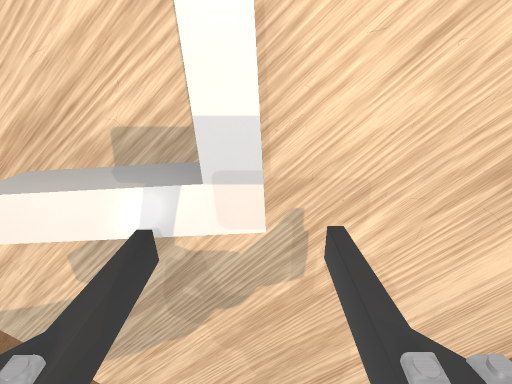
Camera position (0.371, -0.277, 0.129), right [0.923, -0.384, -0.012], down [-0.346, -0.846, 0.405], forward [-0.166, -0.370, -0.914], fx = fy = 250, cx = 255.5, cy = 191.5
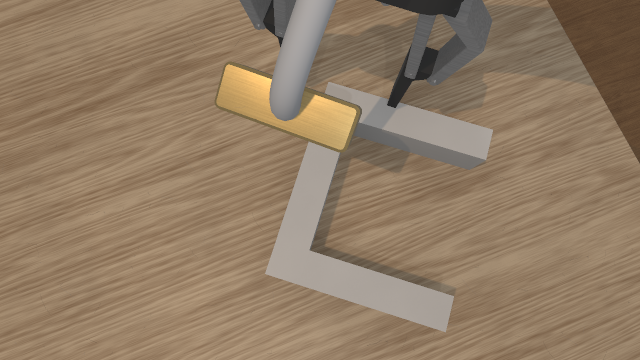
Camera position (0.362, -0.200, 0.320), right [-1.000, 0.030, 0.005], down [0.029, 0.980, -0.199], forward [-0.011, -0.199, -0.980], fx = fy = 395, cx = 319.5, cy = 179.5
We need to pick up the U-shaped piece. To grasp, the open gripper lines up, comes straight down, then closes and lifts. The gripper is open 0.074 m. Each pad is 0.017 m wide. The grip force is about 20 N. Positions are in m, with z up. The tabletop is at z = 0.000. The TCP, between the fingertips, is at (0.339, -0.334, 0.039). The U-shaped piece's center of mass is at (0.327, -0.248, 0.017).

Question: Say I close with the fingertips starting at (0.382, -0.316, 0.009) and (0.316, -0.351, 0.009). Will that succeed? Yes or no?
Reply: No
